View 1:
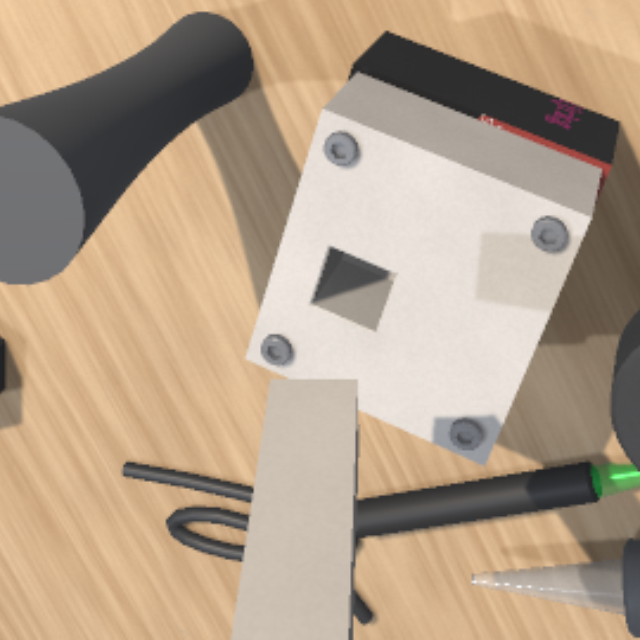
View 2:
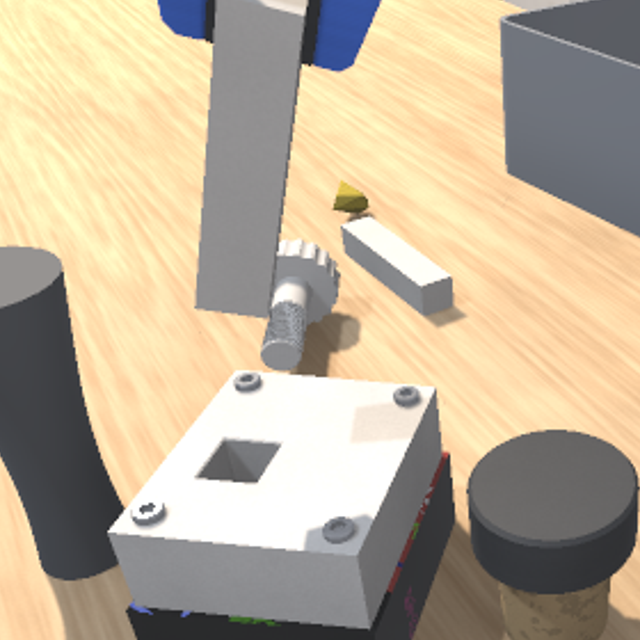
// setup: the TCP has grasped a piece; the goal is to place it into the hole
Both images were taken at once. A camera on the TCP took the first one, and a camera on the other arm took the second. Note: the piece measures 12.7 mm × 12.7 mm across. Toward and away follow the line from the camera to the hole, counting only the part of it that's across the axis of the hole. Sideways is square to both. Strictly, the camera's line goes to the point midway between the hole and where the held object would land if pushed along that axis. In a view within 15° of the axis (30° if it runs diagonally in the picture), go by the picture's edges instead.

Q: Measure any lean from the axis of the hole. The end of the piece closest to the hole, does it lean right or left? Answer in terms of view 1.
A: It leans left.
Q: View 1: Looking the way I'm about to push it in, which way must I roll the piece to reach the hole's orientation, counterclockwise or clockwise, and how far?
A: Clockwise, 16.9°.
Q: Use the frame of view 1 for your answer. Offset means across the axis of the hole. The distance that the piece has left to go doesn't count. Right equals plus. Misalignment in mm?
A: 5 mm
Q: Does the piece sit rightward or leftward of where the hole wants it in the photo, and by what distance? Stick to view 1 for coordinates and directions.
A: Rightward, 5 mm
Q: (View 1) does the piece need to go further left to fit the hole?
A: yes
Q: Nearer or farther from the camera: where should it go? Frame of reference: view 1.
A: farther
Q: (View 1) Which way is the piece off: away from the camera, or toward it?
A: toward
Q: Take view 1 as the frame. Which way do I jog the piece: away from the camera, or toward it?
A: away
